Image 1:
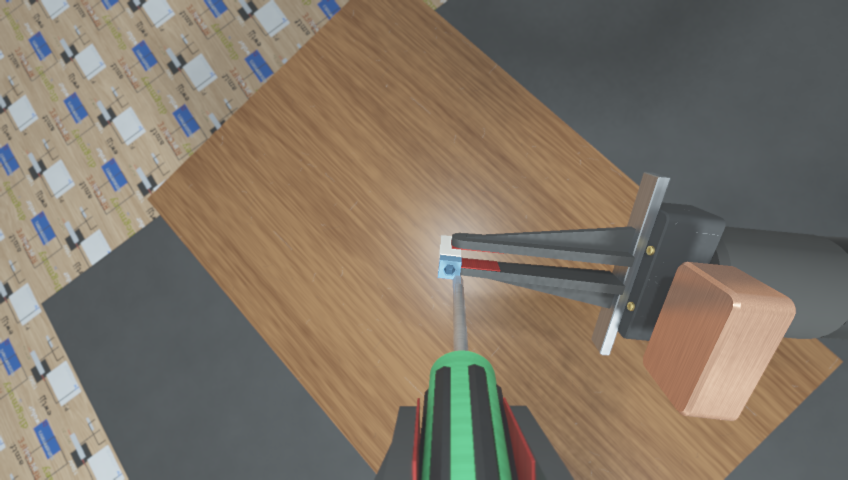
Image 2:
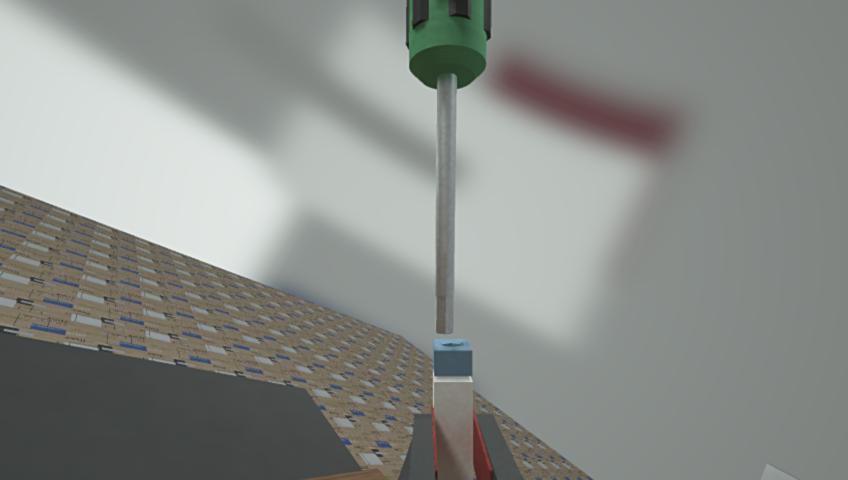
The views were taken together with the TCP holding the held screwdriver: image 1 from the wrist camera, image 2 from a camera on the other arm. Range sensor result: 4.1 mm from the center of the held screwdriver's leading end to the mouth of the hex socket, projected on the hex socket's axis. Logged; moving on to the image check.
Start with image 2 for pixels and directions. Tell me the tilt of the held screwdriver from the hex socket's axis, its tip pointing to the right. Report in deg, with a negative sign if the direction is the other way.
-1
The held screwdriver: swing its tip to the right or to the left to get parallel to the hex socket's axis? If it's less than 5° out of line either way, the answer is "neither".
neither
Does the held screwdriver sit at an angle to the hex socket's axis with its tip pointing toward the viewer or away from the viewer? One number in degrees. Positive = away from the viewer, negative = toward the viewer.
0
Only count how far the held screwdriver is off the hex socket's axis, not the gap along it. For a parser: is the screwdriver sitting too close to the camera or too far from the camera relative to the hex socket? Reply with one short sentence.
It is too close to the camera.
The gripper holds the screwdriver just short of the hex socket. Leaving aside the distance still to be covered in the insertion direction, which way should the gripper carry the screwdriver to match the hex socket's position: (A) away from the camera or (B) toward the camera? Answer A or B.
A
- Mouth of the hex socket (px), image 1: (449, 270)
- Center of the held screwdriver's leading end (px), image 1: (457, 279)
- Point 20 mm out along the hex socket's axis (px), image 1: (449, 288)
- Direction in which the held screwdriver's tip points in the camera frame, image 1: [0.07, -0.36, 0.93]
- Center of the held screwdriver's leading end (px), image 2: (443, 332)
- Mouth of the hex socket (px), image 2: (451, 343)
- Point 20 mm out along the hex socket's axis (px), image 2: (451, 272)
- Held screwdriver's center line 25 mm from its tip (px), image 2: (445, 240)
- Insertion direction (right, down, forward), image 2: [0.00, 1.00, -0.01]
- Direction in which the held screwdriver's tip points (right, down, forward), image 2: [-0.01, 1.00, -0.01]
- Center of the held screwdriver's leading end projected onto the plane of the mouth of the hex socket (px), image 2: (443, 347)
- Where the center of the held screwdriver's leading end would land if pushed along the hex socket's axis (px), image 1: (457, 275)
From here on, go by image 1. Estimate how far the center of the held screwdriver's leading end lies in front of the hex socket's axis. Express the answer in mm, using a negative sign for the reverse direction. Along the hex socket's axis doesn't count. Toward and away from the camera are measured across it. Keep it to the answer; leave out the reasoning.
-3
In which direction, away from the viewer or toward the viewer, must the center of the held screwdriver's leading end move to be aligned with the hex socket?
Toward
